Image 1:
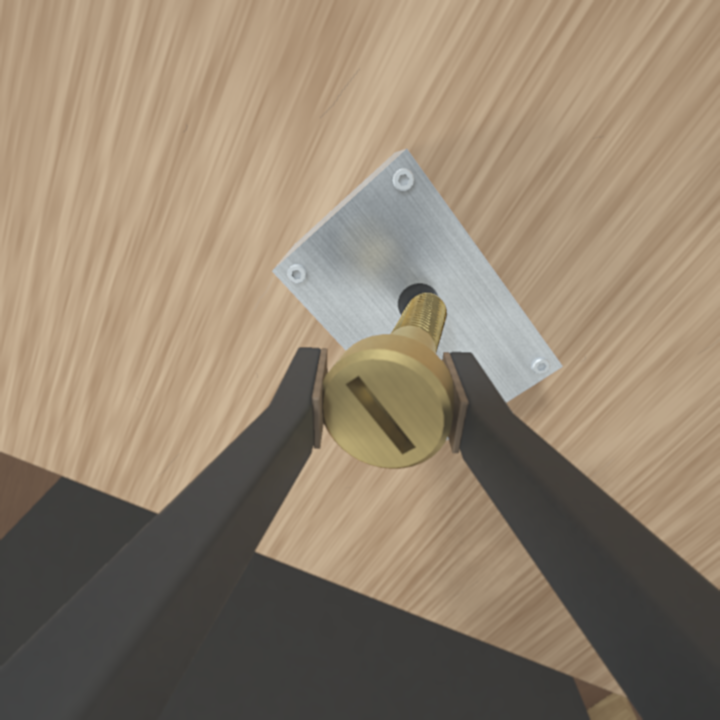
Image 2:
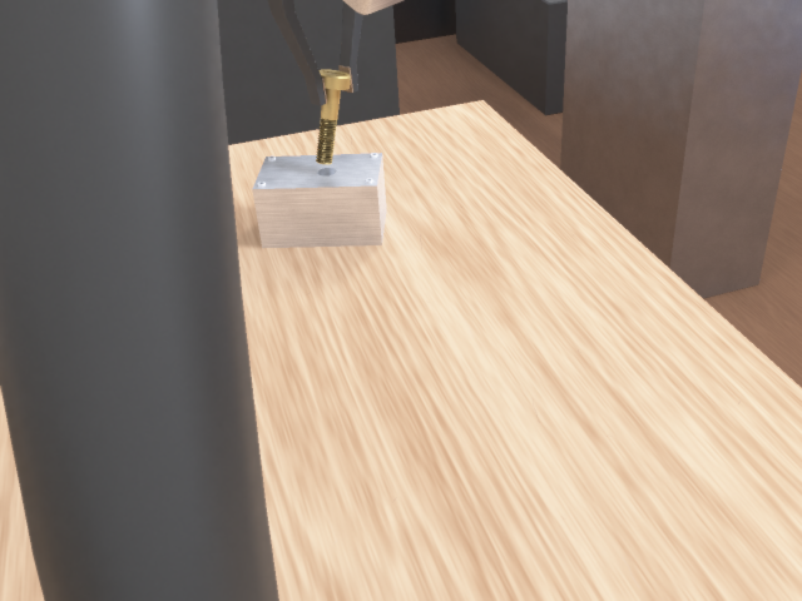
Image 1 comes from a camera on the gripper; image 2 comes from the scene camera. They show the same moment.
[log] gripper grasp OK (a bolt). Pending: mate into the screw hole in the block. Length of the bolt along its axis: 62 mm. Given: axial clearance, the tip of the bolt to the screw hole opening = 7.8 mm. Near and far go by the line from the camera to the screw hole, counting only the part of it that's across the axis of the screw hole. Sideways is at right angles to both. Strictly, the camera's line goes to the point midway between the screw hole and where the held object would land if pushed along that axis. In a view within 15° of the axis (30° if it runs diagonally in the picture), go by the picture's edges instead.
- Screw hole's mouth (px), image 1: [418, 303]
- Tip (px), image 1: [427, 311]
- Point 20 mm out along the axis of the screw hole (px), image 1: [427, 326]
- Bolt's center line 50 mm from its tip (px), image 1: [394, 385]
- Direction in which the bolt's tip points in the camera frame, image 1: [0.28, -0.38, 0.88]
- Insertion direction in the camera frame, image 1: [0.02, -0.42, 0.91]
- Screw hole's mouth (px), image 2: [326, 171]
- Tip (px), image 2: [323, 162]
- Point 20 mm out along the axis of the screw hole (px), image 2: [323, 145]
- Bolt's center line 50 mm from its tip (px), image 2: [332, 90]
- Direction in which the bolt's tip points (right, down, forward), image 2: [-0.15, 0.91, 0.40]
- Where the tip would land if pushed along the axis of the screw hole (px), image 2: [325, 172]
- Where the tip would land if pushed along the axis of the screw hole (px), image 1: [423, 303]
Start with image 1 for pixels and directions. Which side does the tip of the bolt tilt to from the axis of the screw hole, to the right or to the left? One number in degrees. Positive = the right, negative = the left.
+13
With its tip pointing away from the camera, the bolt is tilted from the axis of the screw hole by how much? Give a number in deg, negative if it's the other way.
+8
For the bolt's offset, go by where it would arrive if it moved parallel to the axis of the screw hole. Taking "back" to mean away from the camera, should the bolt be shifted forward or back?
forward
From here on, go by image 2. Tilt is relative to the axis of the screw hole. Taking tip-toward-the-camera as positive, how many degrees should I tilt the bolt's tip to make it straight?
-8 degrees
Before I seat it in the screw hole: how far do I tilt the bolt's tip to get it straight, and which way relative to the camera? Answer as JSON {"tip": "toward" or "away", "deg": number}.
{"tip": "away", "deg": 8}
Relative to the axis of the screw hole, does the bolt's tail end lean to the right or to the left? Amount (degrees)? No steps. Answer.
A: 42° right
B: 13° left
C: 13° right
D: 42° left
C
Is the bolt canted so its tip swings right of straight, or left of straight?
Left
